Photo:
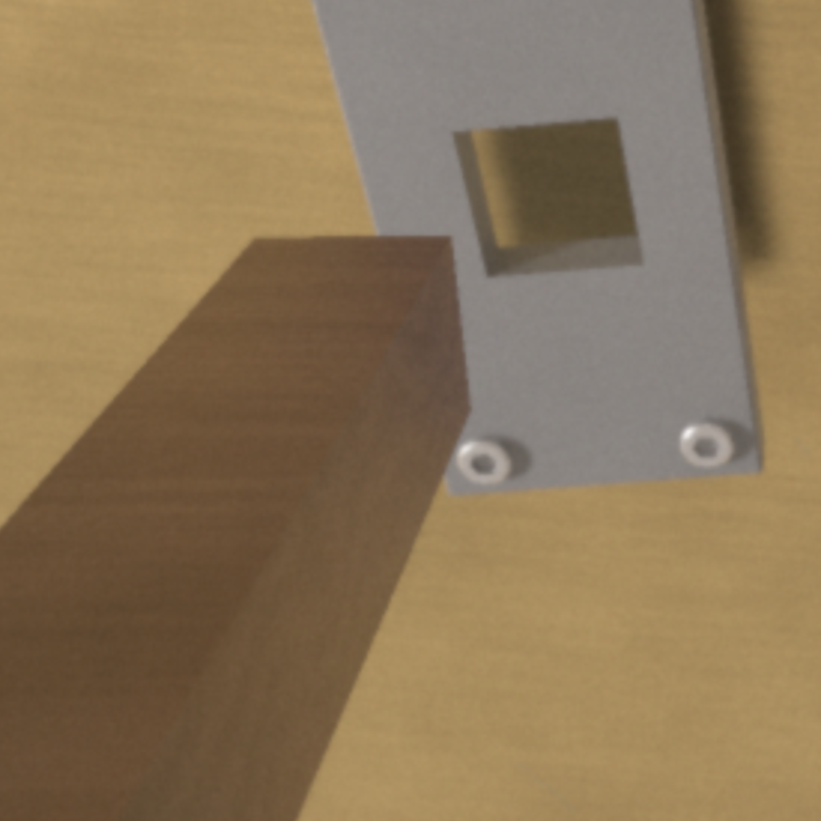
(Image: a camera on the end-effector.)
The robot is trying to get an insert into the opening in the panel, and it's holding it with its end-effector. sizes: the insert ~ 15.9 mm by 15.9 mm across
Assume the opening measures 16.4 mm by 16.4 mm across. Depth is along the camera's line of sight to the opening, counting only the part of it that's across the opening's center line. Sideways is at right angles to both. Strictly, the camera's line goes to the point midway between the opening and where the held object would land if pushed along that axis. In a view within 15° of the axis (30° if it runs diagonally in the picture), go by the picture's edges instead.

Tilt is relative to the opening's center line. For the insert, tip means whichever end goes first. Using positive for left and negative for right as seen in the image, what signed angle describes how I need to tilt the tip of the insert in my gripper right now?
2°
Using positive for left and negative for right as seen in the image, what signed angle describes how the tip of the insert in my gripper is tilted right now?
-2°
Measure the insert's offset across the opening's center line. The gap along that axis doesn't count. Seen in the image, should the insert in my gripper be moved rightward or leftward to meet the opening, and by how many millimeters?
Rightward, 10.9 mm
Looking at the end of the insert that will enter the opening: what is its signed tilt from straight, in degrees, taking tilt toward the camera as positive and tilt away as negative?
-6°
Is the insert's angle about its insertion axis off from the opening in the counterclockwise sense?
No.
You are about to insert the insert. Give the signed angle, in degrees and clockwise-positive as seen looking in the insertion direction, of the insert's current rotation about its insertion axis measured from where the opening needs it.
+5°
